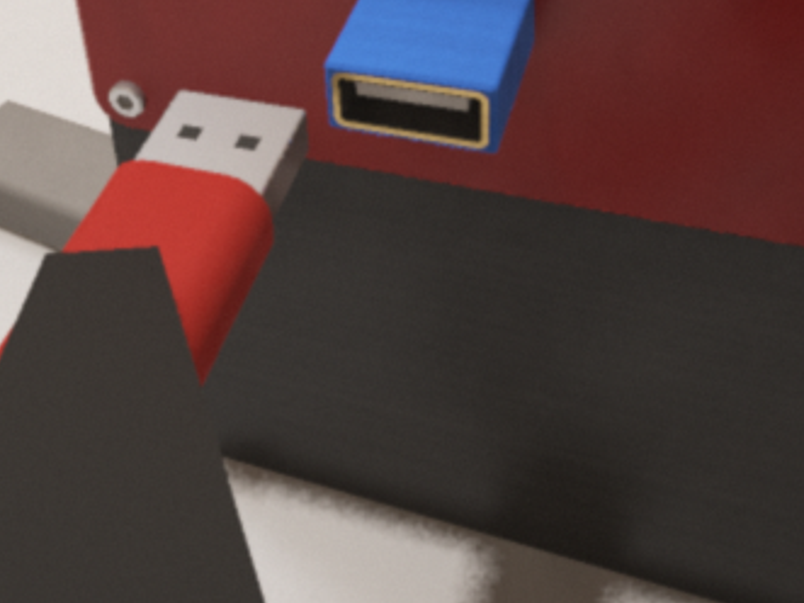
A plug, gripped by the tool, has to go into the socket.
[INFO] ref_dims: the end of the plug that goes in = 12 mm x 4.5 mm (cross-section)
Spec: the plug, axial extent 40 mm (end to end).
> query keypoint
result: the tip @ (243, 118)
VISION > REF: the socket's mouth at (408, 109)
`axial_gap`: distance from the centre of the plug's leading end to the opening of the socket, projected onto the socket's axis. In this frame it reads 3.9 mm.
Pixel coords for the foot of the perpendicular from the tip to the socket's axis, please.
(396, 137)
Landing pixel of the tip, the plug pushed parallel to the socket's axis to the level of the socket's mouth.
(258, 92)
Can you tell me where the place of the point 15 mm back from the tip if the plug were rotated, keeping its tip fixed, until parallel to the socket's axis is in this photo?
(180, 229)
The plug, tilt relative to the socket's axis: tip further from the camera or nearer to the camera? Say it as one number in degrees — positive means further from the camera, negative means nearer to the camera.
1
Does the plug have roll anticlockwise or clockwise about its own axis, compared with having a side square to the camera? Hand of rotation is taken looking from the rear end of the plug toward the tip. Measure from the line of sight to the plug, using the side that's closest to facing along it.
anticlockwise
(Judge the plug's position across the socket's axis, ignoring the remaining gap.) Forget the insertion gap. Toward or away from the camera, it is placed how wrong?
Too far away from the camera
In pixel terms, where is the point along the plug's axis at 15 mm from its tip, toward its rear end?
(180, 228)
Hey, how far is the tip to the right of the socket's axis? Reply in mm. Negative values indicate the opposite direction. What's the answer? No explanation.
-12.3
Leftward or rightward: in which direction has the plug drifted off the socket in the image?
Leftward
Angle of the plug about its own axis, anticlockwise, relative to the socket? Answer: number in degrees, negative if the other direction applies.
0
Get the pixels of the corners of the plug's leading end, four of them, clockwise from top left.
(179, 88), (306, 108), (310, 149), (184, 127)
